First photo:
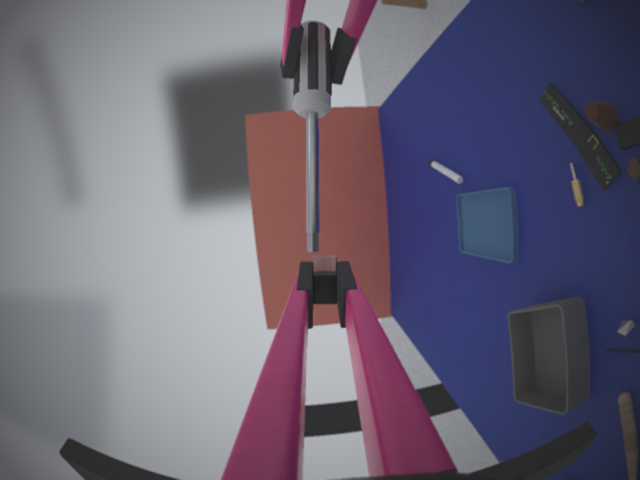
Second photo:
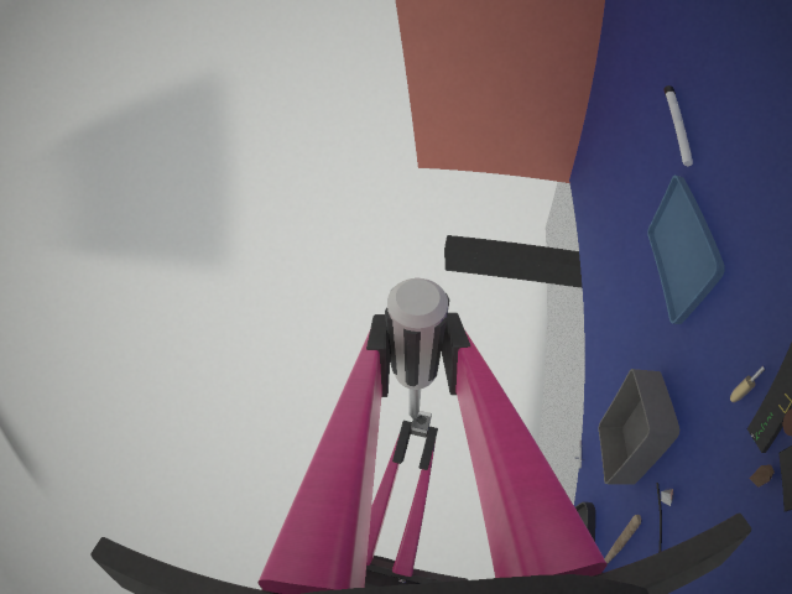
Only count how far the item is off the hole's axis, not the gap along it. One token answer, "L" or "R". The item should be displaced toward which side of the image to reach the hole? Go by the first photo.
R
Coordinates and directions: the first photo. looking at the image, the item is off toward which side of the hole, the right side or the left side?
the left side
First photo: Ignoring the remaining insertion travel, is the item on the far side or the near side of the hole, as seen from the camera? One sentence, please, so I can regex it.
It is on the far side.
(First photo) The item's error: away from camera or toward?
Away from the camera.
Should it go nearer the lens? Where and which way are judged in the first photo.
Yes
